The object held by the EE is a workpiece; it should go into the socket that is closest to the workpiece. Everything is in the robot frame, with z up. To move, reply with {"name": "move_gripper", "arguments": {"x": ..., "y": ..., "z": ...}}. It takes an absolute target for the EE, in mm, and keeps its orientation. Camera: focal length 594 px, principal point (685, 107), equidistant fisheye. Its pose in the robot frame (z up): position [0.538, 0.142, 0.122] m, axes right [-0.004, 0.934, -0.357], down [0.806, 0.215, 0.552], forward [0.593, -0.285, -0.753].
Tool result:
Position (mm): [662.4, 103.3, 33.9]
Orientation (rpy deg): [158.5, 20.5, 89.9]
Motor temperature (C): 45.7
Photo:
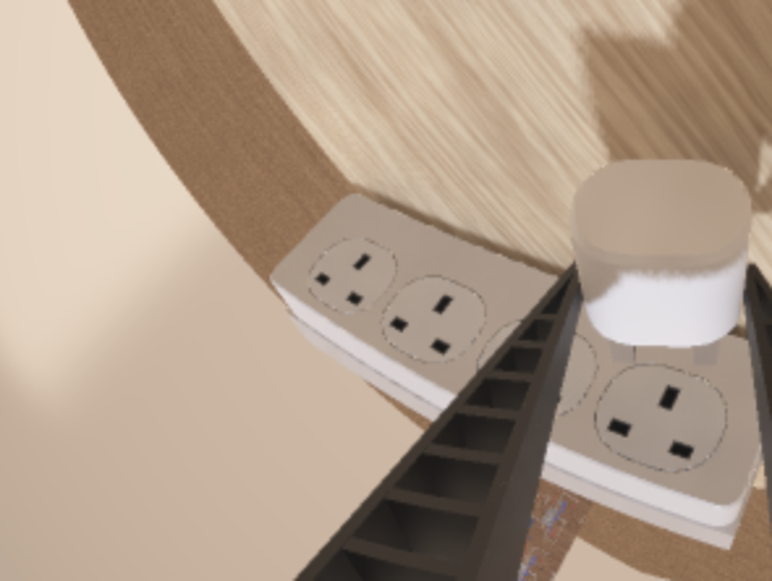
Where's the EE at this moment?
[662.4, 103.3, 33.9]
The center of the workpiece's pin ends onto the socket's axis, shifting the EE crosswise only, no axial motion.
{"name": "move_gripper", "arguments": {"x": 662.4, "y": 103.6, "z": 41.3}}
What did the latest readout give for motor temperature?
45.7 C
